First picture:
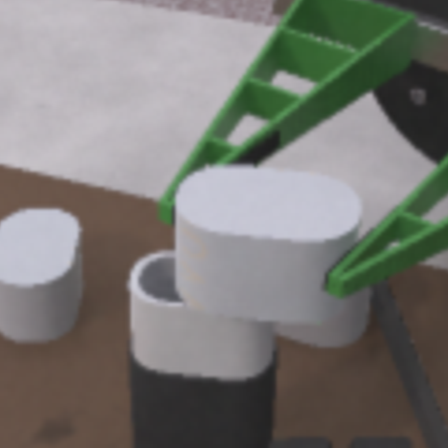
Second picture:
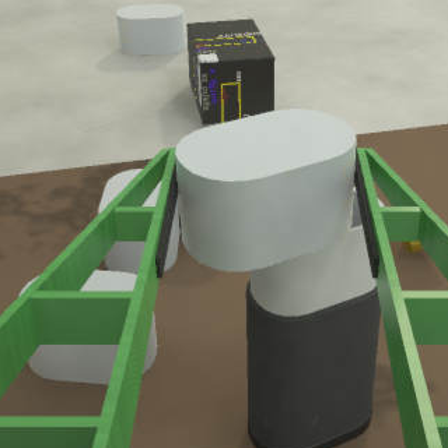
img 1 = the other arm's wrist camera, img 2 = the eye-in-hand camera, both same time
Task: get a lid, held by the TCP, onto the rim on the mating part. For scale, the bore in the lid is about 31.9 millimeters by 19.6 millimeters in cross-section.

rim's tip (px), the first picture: [203, 280]
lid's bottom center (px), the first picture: [263, 283]
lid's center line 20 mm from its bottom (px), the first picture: [268, 203]
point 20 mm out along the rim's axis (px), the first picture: [204, 199]
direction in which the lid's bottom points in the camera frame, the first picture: [-0.05, 0.76, 0.65]
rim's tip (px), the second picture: [318, 214]
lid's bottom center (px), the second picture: [268, 228]
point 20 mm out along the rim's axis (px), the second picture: [321, 131]
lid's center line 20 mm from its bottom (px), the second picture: [266, 143]
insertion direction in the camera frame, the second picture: [0.00, 0.86, 0.50]
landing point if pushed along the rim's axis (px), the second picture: [268, 230]
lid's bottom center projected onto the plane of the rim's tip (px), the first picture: [263, 285]
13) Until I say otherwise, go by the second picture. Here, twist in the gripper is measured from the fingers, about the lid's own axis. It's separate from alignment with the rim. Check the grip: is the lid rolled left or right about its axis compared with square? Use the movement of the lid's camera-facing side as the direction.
right
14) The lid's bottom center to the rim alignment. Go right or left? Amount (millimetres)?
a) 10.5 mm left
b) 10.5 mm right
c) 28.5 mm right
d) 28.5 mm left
b
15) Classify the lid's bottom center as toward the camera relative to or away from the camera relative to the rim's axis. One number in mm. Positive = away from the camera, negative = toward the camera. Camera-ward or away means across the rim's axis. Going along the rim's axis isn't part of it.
-6.5
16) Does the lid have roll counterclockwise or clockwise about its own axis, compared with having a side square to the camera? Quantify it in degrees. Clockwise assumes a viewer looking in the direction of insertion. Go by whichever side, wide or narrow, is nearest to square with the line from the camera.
counterclockwise, 28°
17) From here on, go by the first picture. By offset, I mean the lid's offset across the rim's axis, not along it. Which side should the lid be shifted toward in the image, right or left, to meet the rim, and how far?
Left, 12.3 mm
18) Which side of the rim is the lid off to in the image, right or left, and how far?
Right, 12.3 mm
